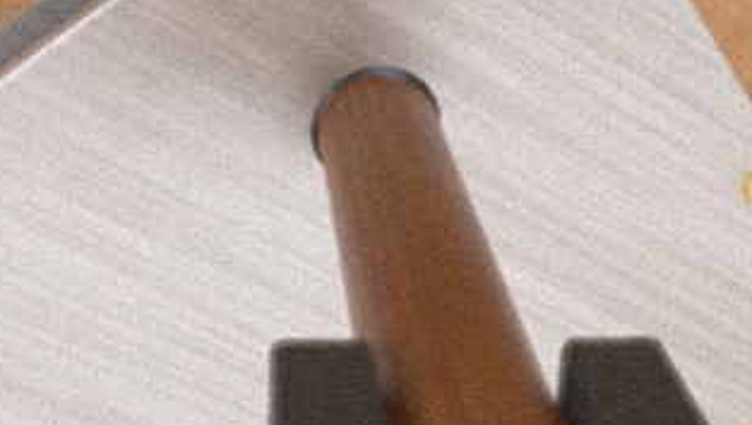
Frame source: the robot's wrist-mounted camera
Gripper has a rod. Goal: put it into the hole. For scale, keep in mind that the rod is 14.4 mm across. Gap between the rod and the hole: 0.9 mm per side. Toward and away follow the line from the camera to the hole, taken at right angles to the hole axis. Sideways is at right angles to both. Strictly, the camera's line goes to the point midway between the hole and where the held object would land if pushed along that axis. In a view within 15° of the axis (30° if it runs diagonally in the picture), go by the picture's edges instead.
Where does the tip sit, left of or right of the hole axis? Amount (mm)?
0 mm
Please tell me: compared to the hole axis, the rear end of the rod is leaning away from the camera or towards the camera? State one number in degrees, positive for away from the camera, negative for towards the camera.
-5
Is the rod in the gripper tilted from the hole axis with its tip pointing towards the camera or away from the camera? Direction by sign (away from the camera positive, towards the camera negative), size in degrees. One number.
5
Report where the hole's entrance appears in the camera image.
(376, 128)
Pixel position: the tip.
(378, 132)
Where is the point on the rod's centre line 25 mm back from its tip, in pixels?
(404, 224)
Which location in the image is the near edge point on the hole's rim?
(347, 74)
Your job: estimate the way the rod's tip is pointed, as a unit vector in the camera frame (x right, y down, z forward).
[-0.03, -0.35, 0.94]
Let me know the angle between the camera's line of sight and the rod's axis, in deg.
23
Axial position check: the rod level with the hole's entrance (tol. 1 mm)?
yes
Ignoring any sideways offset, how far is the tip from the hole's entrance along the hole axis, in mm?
1 mm
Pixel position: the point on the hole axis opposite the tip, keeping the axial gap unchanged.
(378, 131)
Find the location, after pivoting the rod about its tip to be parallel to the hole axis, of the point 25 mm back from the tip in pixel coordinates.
(431, 230)
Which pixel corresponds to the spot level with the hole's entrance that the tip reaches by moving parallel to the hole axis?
(376, 129)
